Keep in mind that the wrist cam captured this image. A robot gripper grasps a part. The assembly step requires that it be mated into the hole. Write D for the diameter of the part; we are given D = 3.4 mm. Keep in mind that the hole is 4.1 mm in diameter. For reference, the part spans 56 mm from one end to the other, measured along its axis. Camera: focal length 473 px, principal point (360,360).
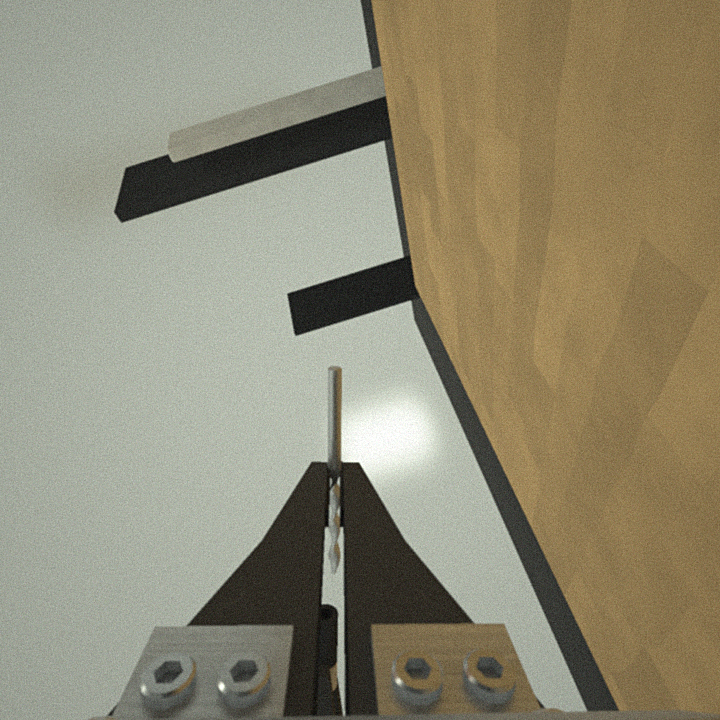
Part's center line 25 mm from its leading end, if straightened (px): (335,485)
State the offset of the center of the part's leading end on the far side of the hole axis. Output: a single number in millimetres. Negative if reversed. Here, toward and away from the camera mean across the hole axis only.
1
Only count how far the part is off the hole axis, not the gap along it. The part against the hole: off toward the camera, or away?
away
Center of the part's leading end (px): (333,570)
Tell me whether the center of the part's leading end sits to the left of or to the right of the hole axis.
Right
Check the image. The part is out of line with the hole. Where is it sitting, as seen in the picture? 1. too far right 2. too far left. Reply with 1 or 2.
1
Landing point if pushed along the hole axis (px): (333,611)
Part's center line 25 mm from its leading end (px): (334,485)
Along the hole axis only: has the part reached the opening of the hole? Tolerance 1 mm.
No
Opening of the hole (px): (325,613)
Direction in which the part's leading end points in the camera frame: [-0.02, 0.97, 0.24]
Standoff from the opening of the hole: 13 mm
